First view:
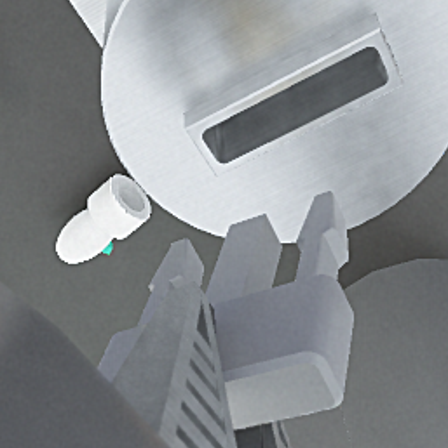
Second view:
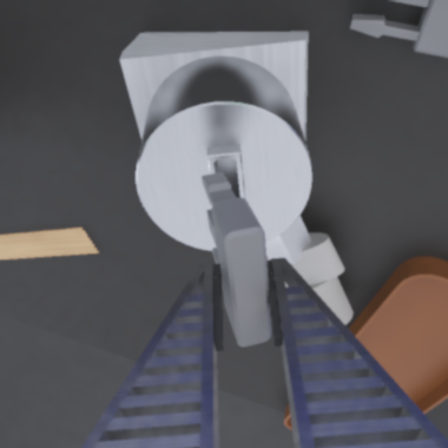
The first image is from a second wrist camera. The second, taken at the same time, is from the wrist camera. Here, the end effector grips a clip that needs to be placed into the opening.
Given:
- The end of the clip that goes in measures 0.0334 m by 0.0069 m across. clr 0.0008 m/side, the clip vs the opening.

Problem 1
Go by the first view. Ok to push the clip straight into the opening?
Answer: Not yet. Tilt the clip's back end 13.0° right and 8.1° away from the camera, pivoting on its leading end. Shift the clip 10 mm right and 7 mm towards the camera. Then guide it straight in.
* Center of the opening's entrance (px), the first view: [293, 108]
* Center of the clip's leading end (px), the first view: [256, 234]
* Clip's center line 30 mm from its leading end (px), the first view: [222, 345]
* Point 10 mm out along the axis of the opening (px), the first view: [299, 138]
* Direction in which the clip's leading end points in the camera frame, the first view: [0.19, -0.65, 0.73]
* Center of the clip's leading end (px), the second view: [217, 216]
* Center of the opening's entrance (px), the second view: [229, 198]
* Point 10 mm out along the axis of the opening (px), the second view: [230, 214]
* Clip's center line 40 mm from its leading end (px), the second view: [247, 285]
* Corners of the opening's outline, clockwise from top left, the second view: [212, 160], [236, 157], [244, 231], [224, 233]
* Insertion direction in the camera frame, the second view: [-0.06, -0.73, 0.68]
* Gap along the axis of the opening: 25 mm
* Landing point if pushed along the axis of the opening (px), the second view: [216, 173]
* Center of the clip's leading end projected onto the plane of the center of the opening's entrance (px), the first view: [245, 151]
